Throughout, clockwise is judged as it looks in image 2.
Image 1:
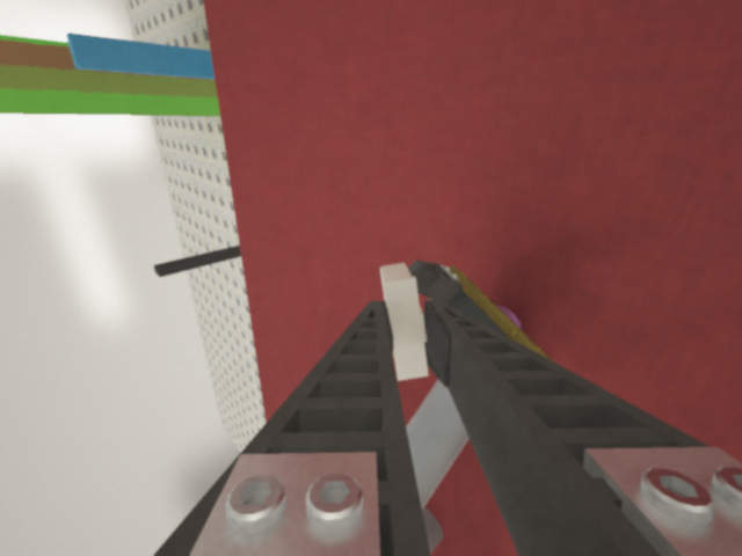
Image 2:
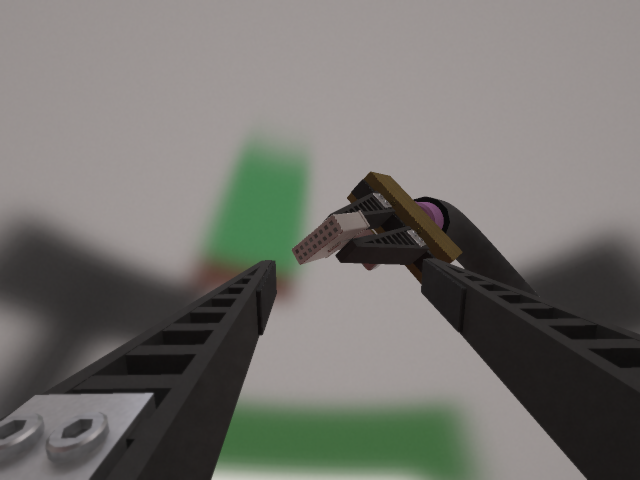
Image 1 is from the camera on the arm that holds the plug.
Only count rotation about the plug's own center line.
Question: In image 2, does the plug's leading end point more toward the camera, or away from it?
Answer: Toward
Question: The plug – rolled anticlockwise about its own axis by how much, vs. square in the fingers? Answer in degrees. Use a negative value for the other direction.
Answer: -9
